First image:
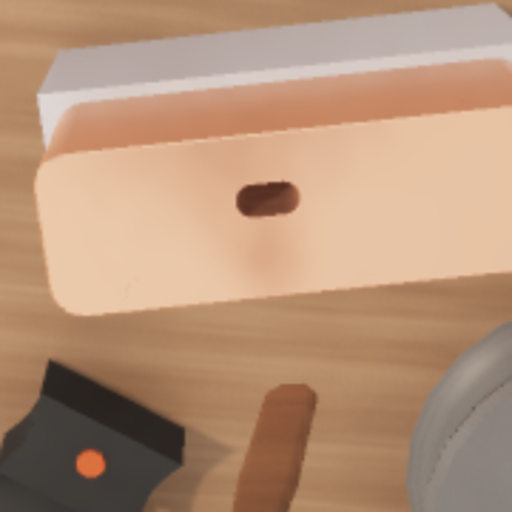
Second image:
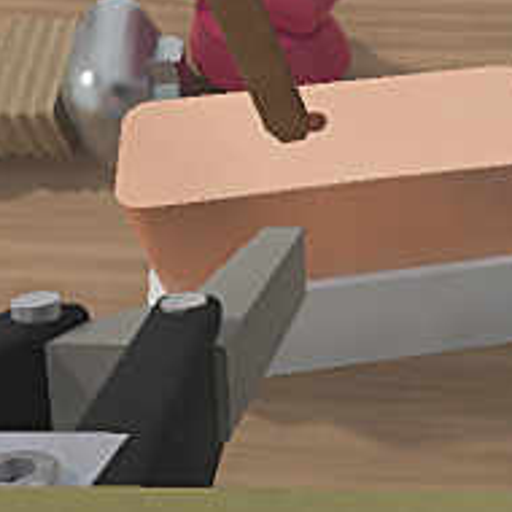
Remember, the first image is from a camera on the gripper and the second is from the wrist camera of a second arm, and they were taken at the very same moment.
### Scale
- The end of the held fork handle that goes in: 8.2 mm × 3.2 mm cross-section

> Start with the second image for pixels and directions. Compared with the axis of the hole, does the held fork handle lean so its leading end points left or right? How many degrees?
Right, 8 deg
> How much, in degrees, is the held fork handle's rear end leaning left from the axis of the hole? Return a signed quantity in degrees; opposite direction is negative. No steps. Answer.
8
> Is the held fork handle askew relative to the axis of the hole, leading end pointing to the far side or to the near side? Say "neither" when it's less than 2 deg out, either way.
Near side
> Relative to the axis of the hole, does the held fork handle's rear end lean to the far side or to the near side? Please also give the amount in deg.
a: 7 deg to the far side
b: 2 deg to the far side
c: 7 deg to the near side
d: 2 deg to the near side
a
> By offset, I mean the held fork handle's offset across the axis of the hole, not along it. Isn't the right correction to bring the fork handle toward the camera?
No
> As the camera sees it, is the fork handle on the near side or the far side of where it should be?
the near side
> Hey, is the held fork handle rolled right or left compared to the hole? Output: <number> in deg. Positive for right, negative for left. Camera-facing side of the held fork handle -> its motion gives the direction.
-1
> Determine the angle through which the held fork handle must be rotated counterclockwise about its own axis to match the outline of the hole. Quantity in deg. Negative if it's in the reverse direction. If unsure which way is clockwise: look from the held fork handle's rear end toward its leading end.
1
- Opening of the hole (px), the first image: [268, 199]
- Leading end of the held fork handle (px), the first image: [293, 389]
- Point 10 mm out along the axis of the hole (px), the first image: [270, 218]
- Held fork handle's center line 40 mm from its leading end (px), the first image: [263, 497]
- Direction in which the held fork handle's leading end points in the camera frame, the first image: [0.14, -0.24, 0.96]
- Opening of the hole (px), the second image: [302, 123]
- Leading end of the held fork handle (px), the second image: [293, 138]
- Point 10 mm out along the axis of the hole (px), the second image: [295, 92]
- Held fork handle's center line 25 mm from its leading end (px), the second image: [248, 33]
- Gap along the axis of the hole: 24 mm
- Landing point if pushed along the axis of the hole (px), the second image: [310, 212]
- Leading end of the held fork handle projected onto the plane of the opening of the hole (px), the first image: [285, 330]
